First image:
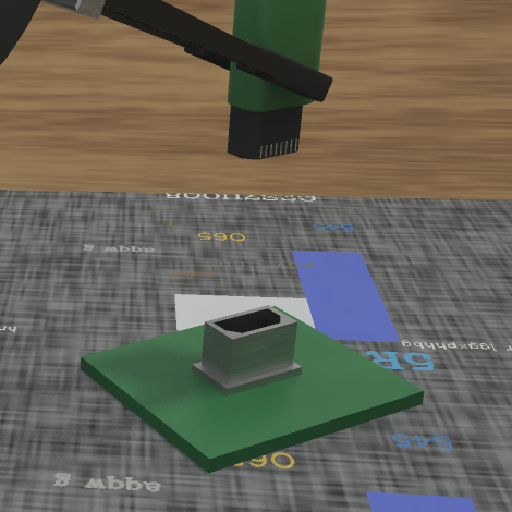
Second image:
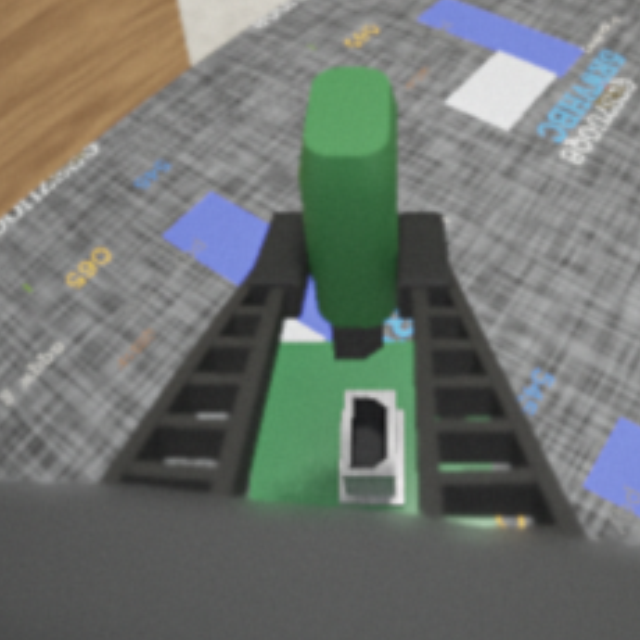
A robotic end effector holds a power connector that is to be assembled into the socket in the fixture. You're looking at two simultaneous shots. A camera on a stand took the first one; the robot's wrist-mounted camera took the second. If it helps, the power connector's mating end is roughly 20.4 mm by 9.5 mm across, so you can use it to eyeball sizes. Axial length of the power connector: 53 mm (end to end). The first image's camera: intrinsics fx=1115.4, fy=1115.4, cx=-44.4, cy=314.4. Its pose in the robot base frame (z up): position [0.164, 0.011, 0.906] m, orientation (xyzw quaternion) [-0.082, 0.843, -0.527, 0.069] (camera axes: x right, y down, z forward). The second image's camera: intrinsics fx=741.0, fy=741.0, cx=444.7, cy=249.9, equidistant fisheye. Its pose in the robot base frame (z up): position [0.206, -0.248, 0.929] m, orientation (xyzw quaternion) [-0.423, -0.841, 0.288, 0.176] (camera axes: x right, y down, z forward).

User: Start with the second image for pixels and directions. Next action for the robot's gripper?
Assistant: It's lined up and straight, so guide it straight in.
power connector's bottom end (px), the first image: (266, 151)
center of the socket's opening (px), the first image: (251, 321)
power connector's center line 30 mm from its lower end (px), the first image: (276, 45)
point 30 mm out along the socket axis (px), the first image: (259, 229)
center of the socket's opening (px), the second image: (369, 432)
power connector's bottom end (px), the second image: (360, 317)
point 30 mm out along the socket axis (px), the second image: (365, 375)
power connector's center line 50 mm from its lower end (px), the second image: (349, 125)
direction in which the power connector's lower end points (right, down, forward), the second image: [-0.05, 0.63, 0.77]
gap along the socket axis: 53.7 mm
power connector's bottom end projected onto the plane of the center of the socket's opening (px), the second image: (369, 432)
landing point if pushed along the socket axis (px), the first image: (250, 321)
